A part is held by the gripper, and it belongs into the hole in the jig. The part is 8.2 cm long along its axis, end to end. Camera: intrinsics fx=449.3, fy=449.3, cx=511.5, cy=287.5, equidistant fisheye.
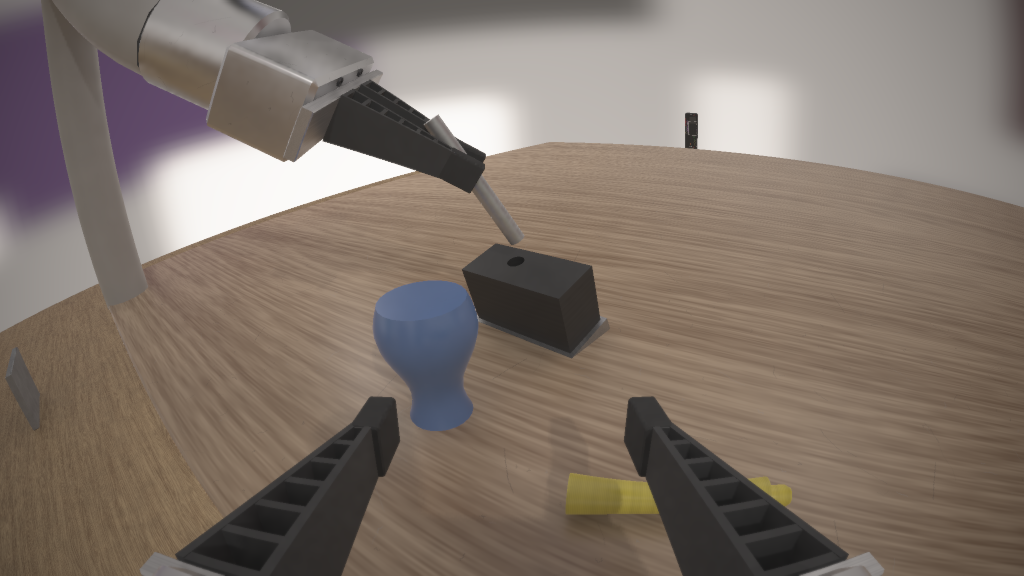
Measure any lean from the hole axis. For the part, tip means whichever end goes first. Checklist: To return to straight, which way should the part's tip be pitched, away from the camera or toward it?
The tip should be pitched 4.8° away from the camera.

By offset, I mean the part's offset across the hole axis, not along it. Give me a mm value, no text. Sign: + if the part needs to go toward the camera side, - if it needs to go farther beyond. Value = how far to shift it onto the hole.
2.7

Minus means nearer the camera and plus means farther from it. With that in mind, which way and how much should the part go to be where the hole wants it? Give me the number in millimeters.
-2.7 mm

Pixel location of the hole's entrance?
[515, 261]

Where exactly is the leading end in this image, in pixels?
[517, 239]

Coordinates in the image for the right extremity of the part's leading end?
[524, 235]

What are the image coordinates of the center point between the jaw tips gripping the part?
[478, 173]

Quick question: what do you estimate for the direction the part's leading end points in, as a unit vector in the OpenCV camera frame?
[0.54, 0.71, 0.44]

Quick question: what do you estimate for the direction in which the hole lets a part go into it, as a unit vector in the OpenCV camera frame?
[0.23, 0.80, 0.55]

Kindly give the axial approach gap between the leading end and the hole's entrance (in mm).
12.1 mm

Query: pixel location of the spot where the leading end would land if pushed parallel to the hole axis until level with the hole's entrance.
[521, 257]

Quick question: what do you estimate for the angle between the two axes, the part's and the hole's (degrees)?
19.4°
